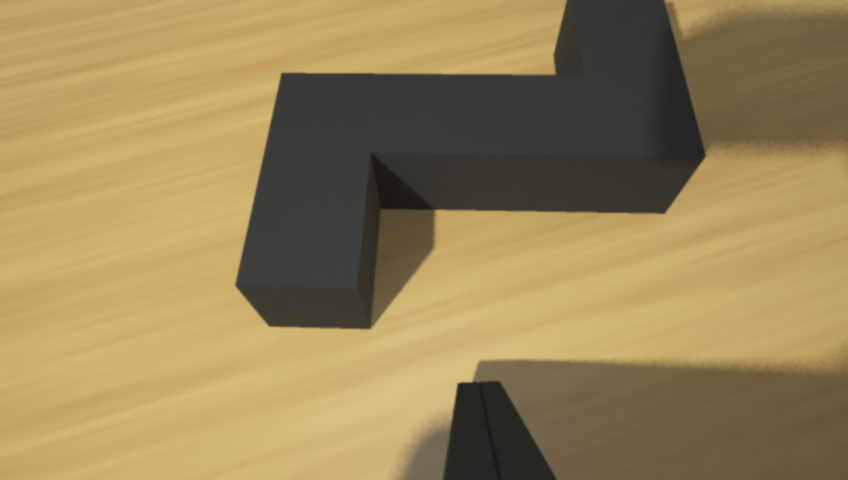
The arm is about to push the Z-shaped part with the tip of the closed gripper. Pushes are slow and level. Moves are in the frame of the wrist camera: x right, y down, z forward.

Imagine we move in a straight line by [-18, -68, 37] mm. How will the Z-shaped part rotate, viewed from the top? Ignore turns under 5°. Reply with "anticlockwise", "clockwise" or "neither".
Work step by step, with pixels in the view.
The push goes from [478, 395] to [403, 126].
In the view, it goes mostly up.
The center of mass is at [477, 144]. Projected to the push's height, it's at [475, 164].
The push's line passes left of the center of mass.
Pushing up, left of the center of mass, turns it clockwise.
Answer: clockwise

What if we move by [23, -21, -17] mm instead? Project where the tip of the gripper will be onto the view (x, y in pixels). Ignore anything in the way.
[609, 308]
